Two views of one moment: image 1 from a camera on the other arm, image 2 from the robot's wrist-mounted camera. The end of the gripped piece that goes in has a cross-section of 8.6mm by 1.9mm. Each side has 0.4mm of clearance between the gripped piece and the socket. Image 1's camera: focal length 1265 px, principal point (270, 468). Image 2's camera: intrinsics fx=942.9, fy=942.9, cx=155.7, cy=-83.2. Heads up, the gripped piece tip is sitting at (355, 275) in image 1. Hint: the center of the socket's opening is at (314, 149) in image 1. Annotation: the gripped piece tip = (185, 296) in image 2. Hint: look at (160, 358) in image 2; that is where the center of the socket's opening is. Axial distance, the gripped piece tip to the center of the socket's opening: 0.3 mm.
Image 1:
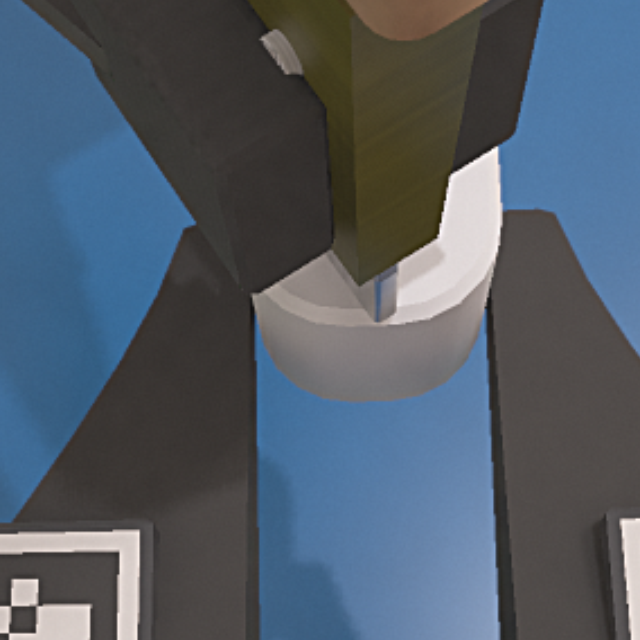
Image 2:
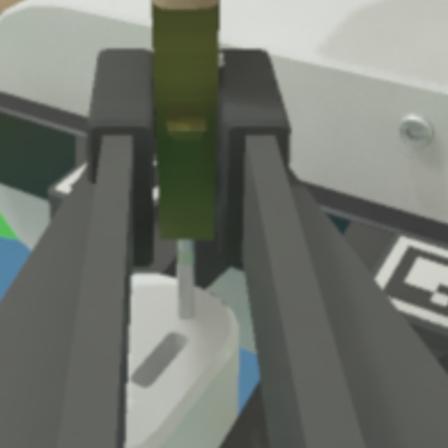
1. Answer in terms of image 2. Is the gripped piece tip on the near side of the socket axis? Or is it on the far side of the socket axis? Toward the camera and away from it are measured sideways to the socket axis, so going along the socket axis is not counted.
Far side
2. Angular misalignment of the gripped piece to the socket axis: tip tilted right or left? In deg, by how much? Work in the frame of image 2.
Right, 1 degree
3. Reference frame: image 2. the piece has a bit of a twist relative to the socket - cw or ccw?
ccw
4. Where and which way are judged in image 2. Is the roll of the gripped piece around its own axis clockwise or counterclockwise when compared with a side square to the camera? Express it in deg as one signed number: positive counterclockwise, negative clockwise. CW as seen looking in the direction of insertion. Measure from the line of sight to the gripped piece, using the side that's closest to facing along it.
+2
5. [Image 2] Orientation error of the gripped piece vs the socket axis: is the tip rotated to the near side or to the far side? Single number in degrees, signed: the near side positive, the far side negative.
-1
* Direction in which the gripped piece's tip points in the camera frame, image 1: [0.08, 0.28, 0.96]
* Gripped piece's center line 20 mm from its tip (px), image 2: (184, 148)
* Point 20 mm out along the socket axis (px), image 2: (160, 197)
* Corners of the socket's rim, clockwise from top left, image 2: (171, 329), (191, 338), (148, 390), (126, 380)
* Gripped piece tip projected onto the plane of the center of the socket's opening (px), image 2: (185, 297)
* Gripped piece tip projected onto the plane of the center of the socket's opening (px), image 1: (355, 276)
